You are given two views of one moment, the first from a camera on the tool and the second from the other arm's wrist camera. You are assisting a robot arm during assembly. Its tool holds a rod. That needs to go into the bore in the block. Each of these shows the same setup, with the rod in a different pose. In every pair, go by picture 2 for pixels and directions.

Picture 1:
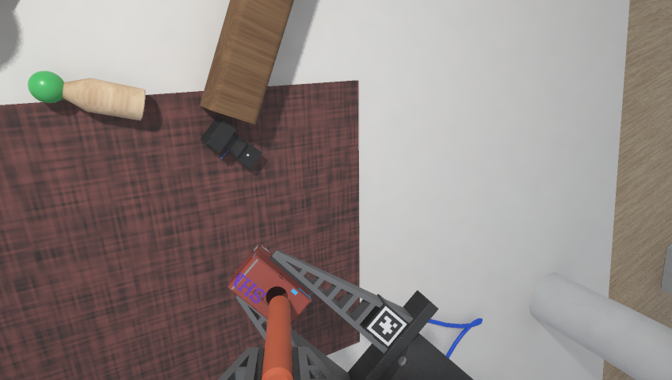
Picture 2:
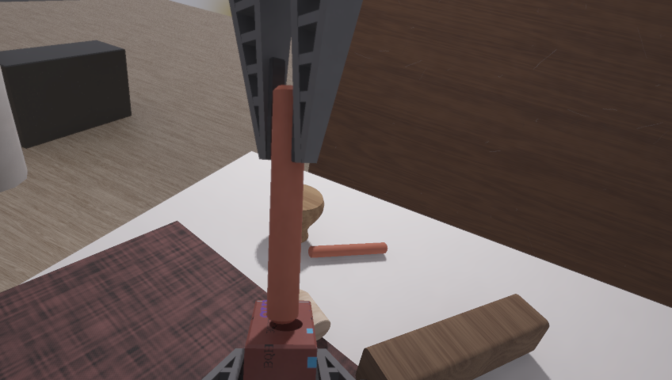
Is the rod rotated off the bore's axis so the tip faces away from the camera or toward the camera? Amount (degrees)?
Away, 0.4°
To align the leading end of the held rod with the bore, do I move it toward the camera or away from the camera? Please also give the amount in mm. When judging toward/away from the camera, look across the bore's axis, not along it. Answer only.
Away, 2.9 mm
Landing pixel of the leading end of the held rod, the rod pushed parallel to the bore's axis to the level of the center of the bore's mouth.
(282, 327)
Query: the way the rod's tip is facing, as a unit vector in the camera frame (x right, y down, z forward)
[-0.04, 0.99, 0.10]

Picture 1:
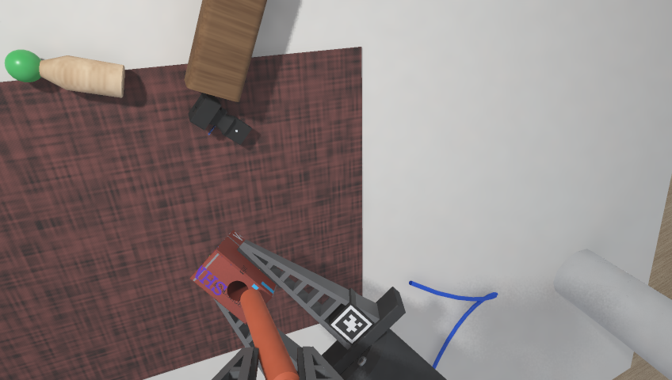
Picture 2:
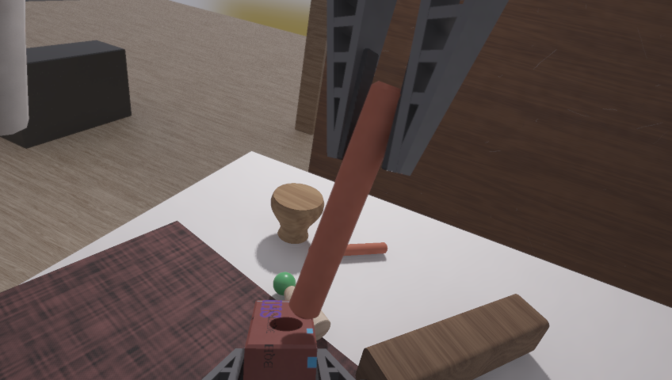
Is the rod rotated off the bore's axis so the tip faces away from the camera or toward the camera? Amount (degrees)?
Away, 13.4°
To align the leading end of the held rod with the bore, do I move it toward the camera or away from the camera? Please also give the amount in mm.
Away, 5.7 mm
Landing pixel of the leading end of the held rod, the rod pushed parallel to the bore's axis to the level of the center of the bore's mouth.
(302, 332)
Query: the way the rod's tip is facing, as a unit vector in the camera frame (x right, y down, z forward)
[-0.34, 0.90, 0.29]

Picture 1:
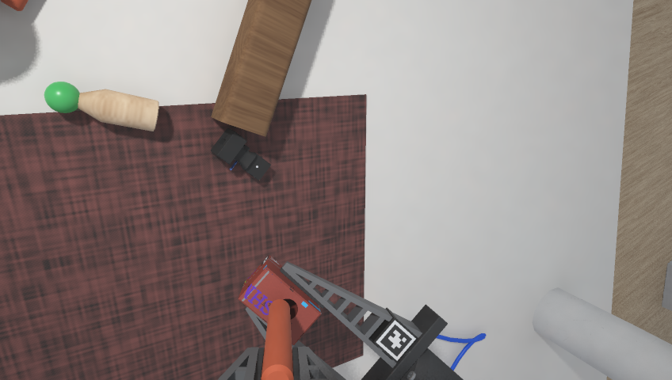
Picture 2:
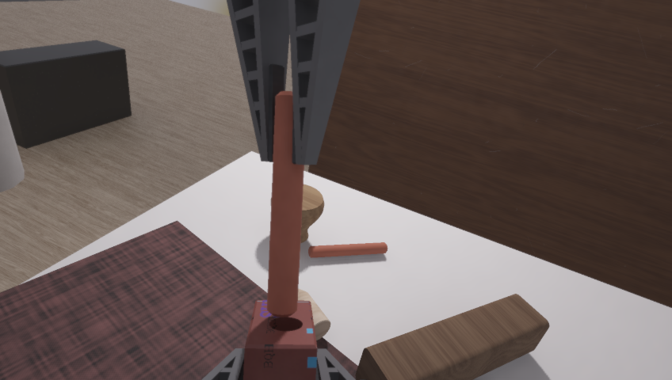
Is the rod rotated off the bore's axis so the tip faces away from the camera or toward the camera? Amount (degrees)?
0.0°
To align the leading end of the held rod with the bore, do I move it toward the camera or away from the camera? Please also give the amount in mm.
Toward, 3.5 mm
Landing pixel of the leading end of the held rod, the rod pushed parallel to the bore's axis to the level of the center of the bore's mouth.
(281, 319)
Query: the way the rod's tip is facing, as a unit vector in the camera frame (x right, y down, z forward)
[-0.05, 0.99, 0.09]

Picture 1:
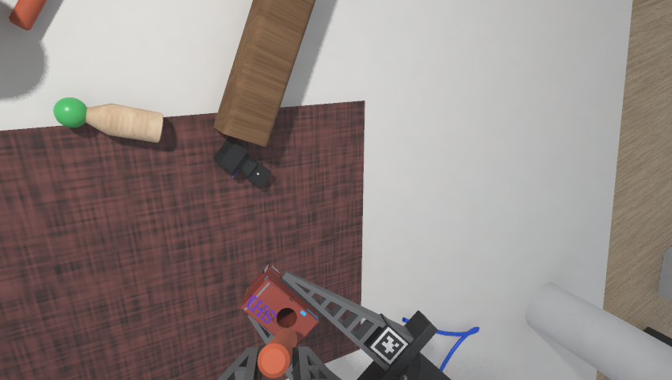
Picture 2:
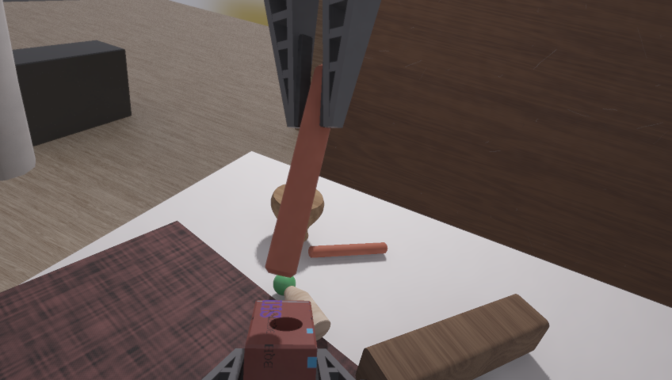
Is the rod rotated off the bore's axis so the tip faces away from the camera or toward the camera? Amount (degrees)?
Toward, 15.5°
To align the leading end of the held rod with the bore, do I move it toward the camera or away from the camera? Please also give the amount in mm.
Away, 2.5 mm
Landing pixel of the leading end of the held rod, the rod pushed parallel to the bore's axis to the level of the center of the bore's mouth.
(277, 327)
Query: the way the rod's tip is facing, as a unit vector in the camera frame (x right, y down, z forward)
[-0.22, 0.96, -0.19]
